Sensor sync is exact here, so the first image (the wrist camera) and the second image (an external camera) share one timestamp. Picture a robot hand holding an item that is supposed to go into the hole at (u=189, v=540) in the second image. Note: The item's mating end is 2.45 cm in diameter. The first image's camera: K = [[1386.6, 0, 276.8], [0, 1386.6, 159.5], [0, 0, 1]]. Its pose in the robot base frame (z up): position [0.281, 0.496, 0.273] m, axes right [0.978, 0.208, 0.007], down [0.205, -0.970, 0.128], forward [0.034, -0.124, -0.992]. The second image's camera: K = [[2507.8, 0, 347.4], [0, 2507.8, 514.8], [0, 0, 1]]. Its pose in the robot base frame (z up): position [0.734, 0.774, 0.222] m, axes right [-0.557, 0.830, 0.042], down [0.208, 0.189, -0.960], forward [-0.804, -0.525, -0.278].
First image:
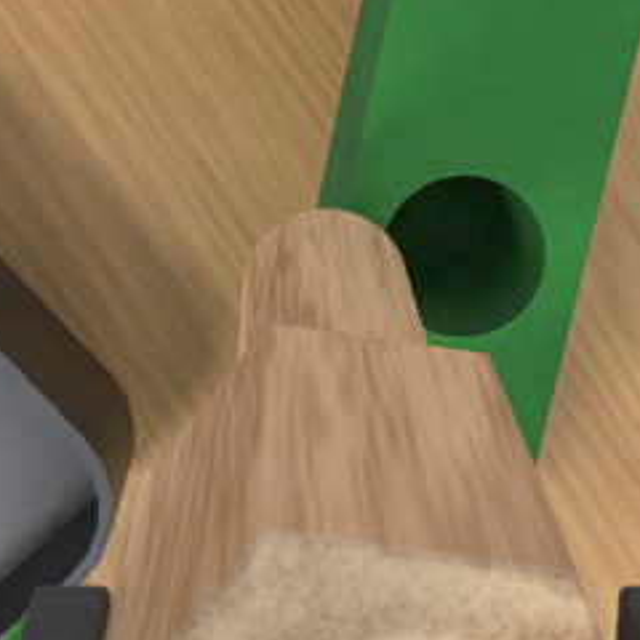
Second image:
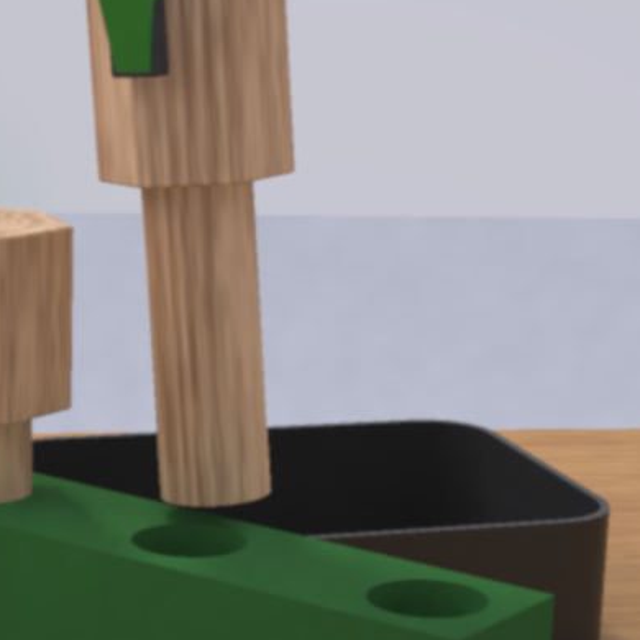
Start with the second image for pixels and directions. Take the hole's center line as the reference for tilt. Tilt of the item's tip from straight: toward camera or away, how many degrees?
Toward, 3°
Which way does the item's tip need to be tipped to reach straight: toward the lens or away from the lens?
Away from the lens, by 3°.
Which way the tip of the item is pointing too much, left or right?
It points too much to the right.
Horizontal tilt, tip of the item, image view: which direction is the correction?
Left
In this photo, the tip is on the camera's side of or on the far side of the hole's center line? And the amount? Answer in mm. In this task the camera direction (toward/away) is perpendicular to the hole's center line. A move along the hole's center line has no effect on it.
far side, 20.9 mm
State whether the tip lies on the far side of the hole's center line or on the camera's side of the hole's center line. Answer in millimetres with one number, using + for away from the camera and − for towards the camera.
20.9
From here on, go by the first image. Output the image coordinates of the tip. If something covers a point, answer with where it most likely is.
(325, 287)
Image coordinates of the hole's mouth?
(463, 256)
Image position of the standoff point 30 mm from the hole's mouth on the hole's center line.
(495, 301)
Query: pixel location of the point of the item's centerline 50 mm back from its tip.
(339, 425)
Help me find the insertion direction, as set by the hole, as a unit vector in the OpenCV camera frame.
[-0.01, -0.13, 0.99]
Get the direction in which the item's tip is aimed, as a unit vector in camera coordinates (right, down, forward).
[0.00, -0.23, 0.97]
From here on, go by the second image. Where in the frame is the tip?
(215, 493)
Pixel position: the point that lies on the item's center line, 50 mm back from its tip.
(202, 271)
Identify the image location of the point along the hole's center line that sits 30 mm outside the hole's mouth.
(192, 405)
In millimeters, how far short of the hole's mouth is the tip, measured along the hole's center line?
4.8 mm
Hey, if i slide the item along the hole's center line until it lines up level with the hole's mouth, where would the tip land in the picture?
(215, 514)
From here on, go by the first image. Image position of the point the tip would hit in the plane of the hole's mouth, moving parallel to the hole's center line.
(323, 280)
